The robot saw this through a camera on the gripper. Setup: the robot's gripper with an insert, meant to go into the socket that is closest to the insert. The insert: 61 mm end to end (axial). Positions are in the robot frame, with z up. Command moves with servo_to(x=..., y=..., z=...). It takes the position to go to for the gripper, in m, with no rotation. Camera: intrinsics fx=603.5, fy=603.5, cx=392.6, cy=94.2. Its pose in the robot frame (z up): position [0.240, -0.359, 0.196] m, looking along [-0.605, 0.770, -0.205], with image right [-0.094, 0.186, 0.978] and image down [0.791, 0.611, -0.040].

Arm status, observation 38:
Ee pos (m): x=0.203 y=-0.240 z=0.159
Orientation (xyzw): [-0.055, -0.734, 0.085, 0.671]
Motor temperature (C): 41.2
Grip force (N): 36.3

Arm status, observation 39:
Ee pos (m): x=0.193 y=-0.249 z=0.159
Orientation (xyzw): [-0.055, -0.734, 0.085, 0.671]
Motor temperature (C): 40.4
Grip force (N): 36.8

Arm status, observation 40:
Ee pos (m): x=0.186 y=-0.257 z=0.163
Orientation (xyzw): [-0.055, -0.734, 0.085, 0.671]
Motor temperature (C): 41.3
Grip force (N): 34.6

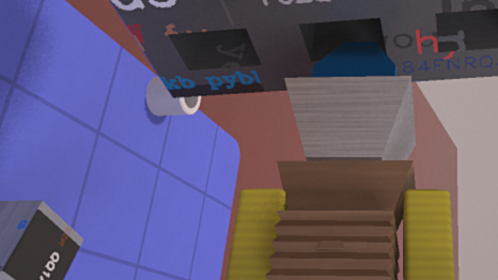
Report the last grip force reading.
34.6 N

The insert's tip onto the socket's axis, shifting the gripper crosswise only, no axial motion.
servo_to(x=0.186, y=-0.259, z=0.159)

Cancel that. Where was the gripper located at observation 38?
x=0.203 y=-0.240 z=0.159
